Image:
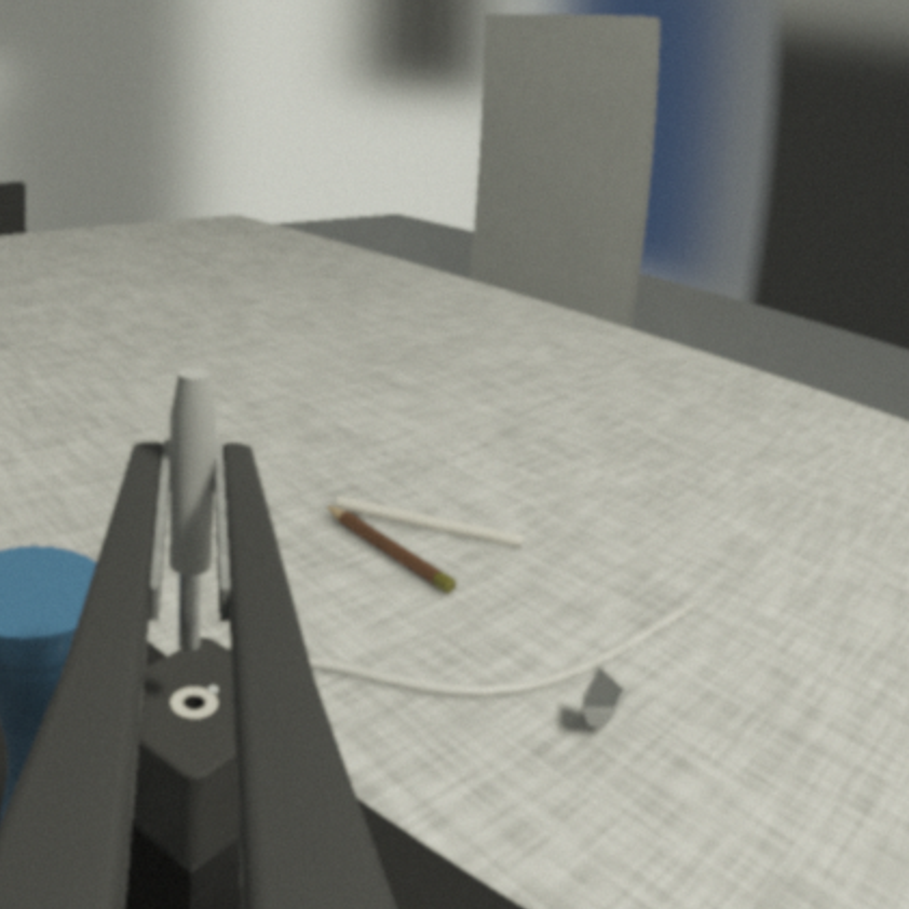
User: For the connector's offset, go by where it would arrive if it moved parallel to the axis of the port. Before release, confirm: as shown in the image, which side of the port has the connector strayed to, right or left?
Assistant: Left
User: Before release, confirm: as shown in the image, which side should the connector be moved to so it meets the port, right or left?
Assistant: Right
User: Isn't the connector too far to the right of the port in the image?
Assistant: No
